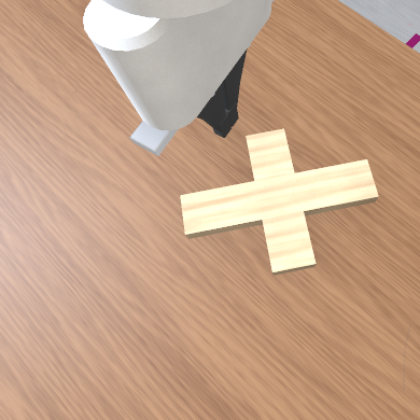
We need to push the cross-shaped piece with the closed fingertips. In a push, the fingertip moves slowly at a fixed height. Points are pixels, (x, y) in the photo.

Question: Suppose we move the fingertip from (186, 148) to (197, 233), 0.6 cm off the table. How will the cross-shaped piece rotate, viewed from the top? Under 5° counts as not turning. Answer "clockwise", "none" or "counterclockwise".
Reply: counterclockwise
